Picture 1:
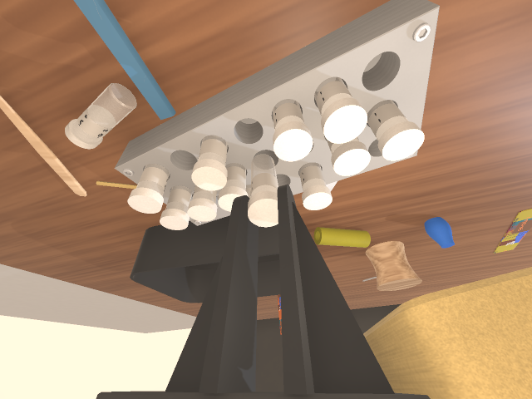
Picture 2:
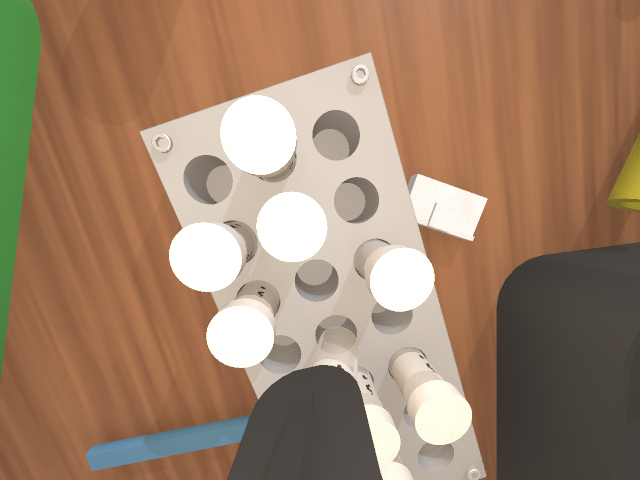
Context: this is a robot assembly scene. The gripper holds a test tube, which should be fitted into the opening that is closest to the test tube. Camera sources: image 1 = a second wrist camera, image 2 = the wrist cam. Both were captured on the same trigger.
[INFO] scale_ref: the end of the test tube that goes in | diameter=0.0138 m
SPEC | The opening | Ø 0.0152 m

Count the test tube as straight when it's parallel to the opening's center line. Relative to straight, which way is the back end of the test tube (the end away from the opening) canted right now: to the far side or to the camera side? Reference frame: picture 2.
Camera side
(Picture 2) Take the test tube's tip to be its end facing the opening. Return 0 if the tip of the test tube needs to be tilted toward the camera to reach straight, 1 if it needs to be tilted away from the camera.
0
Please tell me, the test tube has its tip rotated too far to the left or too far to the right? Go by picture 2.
Too far to the right.
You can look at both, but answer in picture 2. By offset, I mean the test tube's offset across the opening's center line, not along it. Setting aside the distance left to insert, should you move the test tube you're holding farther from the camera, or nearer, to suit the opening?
Nearer
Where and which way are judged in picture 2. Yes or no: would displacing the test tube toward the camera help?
Yes
